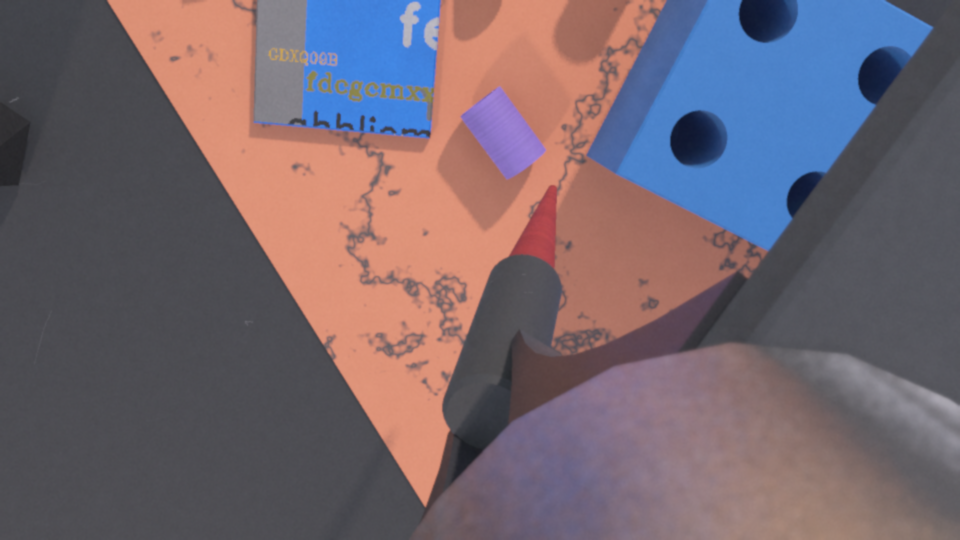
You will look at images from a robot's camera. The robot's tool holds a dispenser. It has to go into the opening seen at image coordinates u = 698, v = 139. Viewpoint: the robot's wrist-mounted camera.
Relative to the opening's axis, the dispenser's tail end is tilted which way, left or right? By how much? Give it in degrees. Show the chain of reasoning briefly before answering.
Tip at (552, 189)
50 mm back along its center line: (526, 279)
If it were straight, that would be at (577, 220)
The difference has a component of 47.7 px left
At about 4.89 px/mm, that's 47.7 / 4.89 = 9.8 mm
Its tail end leans asin(9.8 / 50) = 11° that way, so its tip points right
Answer: 11 degrees left
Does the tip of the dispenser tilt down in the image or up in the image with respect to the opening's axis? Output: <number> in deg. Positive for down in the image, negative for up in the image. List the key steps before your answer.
Tip at (552, 189)
50 mm back along its center line: (526, 279)
If it were straight, that would be at (577, 220)
The difference has a component of 61.9 px down in the image
At about 4.8 px/mm, that's 61.9 / 4.8 = 12.9 mm
Its tail end leans asin(12.9 / 50) = 15° that way, so its tip points up in the image
Answer: -15
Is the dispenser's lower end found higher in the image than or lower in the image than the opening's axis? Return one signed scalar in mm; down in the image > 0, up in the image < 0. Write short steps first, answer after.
Tip at (552, 189), opening at (698, 139)
Gap along the axis ≈ 7.1 mm
Pushed straight in, it lands at (550, 185)
Its miss has a component of 46.0 px down in the image
Scale that way ≈ 3.76 px/mm
Offset = 46.0 / 3.76 = 12.2 mm
Answer: 12.2
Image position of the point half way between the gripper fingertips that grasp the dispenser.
(504, 392)
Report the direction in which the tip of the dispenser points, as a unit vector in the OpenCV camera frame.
[0.18, -0.46, 0.87]
